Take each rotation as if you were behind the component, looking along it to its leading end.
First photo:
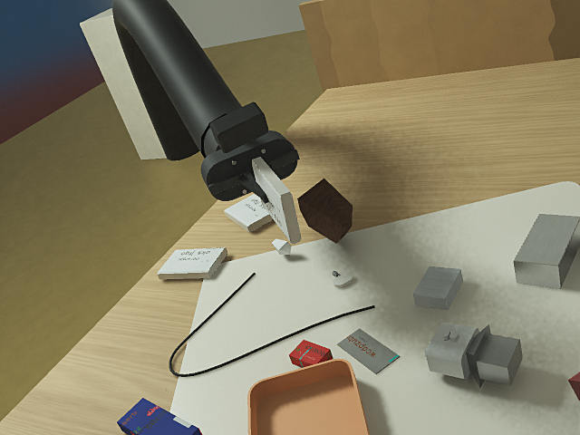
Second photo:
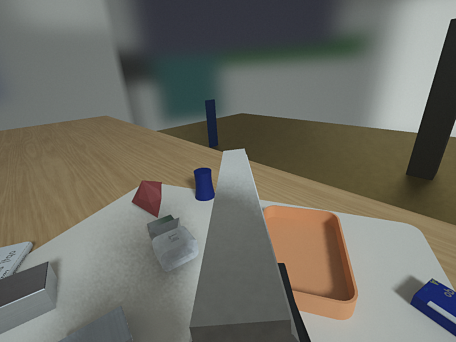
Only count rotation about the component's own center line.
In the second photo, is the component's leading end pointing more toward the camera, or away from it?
away
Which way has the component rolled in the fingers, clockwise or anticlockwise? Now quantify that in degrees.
anticlockwise, 4 deg
